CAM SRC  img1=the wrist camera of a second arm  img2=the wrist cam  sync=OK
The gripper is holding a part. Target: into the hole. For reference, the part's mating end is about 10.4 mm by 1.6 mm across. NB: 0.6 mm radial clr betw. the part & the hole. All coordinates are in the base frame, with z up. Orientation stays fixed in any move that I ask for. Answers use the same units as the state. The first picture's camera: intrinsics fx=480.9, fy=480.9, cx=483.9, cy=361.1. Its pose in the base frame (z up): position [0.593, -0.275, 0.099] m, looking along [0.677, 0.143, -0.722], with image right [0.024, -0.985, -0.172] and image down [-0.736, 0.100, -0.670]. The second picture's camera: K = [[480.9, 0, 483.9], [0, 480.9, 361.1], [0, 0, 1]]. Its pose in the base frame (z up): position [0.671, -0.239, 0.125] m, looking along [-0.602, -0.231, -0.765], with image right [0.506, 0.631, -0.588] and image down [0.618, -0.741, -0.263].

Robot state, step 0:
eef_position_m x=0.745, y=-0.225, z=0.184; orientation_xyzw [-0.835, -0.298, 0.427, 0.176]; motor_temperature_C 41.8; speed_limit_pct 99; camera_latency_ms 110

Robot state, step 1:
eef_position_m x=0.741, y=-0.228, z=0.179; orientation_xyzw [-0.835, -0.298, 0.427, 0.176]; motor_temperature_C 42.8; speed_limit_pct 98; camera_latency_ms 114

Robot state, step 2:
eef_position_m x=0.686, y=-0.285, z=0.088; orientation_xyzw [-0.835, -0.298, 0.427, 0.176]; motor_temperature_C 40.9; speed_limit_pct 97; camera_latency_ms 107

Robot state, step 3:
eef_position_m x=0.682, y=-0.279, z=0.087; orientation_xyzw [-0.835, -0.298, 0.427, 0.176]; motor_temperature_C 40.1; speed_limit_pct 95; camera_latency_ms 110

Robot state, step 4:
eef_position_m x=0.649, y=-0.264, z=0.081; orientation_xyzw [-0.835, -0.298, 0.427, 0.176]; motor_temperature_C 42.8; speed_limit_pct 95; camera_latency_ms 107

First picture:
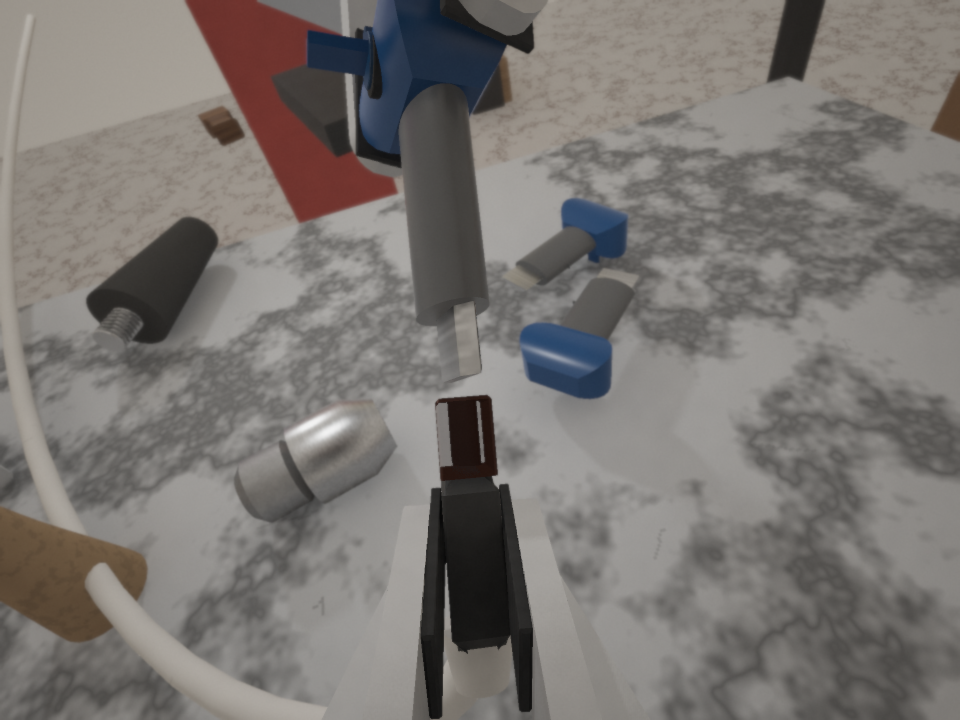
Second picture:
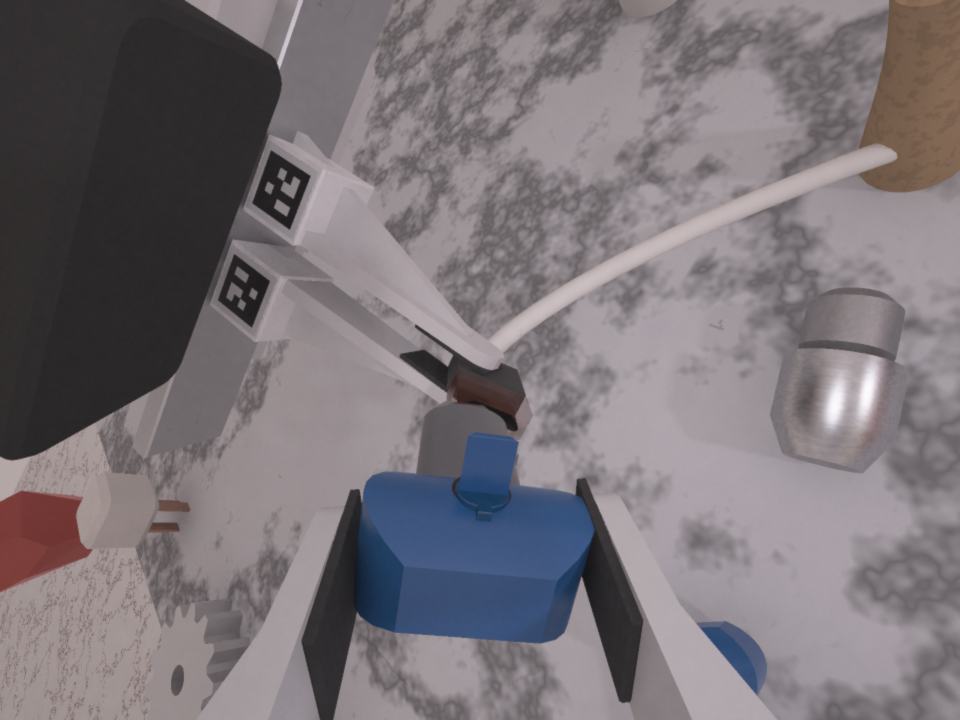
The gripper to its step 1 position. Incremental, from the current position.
x=0.092, y=0.036, z=0.098
